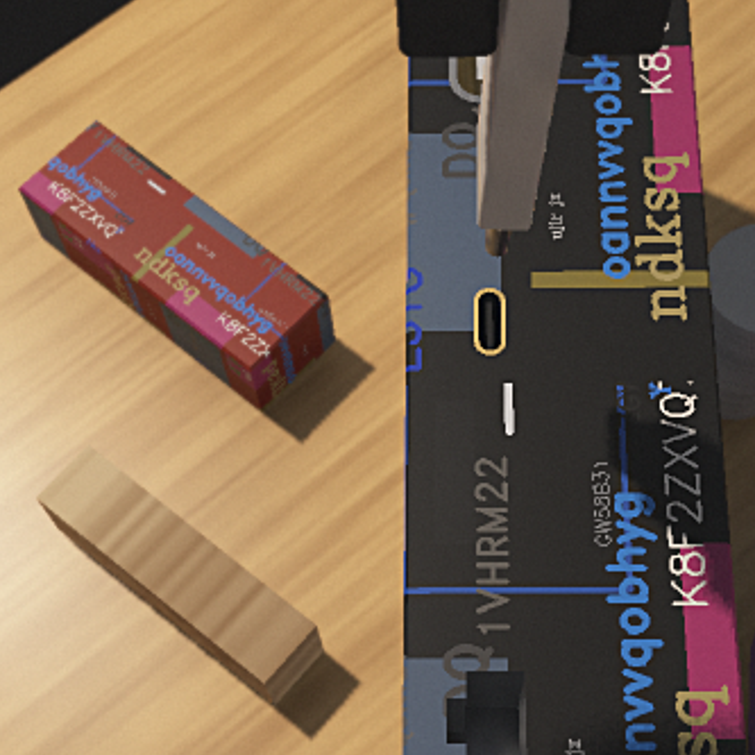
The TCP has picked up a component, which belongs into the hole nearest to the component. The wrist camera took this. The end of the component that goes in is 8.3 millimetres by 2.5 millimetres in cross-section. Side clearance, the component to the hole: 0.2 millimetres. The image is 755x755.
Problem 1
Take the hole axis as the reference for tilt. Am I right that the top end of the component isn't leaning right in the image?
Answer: No
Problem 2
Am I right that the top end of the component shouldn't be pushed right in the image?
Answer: Yes
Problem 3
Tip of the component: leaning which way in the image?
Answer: Left
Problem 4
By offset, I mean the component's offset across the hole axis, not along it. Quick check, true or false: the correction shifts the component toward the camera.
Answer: False
